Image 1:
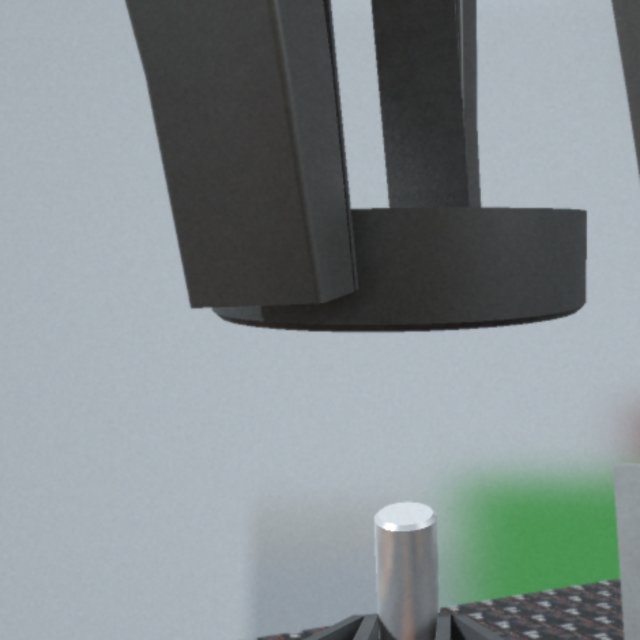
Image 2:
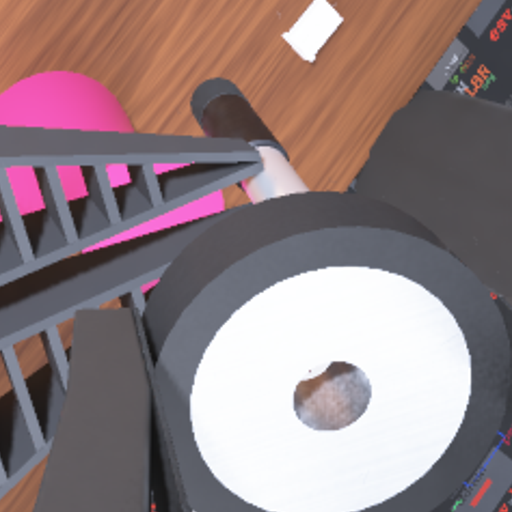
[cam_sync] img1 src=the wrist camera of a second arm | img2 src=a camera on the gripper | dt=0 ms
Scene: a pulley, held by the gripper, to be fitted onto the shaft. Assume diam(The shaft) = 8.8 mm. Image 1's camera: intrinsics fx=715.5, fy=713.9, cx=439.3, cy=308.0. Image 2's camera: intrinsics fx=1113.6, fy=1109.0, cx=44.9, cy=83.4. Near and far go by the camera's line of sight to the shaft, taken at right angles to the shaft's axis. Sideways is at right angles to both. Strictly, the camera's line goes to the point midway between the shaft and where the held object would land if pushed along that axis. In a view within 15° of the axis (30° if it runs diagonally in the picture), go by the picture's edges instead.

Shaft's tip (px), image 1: (405, 513)
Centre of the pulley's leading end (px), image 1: (401, 308)
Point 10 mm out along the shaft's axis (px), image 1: (403, 444)
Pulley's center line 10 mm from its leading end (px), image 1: (399, 225)
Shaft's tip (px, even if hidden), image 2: (300, 226)
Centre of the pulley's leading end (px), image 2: (302, 347)
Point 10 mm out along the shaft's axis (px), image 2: (320, 254)
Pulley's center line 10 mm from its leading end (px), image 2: (328, 390)
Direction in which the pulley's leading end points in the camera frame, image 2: [-0.09, -0.29, 0.95]
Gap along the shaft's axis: 30 mm
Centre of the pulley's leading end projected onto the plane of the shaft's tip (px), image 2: (247, 247)
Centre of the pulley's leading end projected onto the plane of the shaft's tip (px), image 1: (408, 541)

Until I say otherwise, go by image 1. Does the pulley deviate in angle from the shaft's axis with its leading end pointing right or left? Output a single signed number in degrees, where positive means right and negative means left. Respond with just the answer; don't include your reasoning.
-1

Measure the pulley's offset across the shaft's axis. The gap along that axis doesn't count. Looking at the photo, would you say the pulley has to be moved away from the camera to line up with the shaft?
Yes

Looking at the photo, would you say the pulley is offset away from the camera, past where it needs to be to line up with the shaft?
No

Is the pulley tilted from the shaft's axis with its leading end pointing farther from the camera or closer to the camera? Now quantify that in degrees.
2° closer

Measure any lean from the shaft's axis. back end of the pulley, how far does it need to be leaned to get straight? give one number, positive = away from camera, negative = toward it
-2°

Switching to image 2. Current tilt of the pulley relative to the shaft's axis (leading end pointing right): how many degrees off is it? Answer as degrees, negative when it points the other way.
-1

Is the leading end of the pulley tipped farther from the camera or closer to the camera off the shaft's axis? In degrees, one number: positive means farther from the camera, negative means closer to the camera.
-1
